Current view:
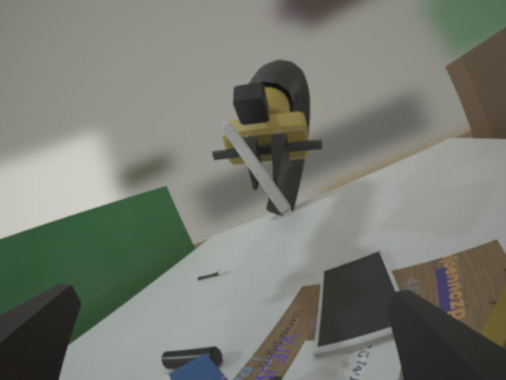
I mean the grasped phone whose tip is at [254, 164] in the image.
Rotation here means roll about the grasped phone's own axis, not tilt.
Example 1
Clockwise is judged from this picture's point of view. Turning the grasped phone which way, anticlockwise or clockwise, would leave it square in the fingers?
clockwise
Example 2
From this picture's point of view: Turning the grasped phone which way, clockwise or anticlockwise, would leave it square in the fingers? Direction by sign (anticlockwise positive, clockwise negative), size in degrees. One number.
-31
